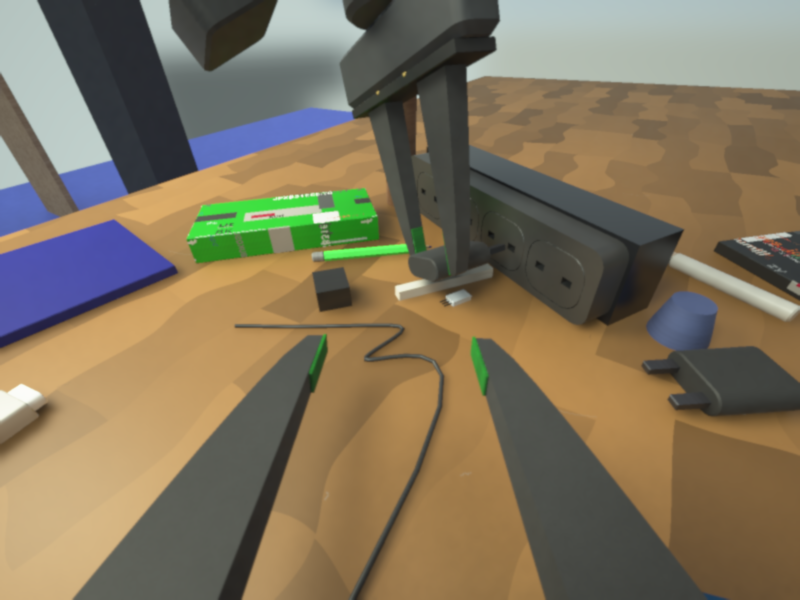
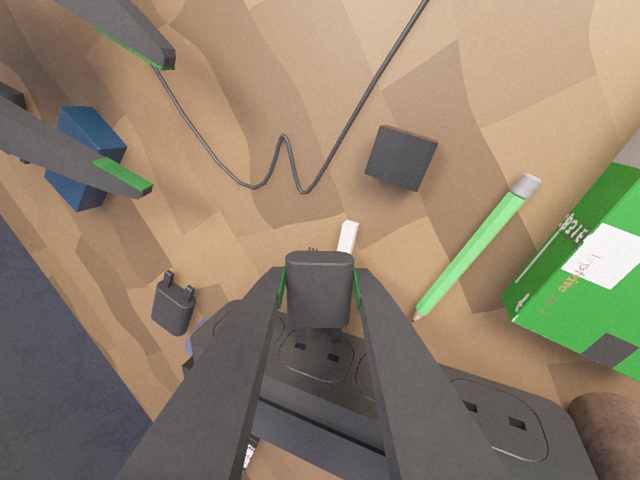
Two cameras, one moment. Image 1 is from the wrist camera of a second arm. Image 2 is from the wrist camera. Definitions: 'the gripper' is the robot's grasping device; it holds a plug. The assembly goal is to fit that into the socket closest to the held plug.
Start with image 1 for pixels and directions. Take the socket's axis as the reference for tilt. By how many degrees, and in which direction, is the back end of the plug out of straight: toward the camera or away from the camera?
2°, toward the camera
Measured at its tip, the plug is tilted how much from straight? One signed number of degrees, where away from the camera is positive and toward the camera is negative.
+2°
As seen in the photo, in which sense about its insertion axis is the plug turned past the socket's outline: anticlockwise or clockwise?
anticlockwise
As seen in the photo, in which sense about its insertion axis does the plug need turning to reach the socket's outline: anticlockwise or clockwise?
clockwise
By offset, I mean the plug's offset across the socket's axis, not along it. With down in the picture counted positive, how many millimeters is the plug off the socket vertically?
1.2 mm
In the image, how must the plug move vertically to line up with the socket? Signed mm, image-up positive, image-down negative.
+1.2 mm
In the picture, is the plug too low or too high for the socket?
It's too low in the picture.
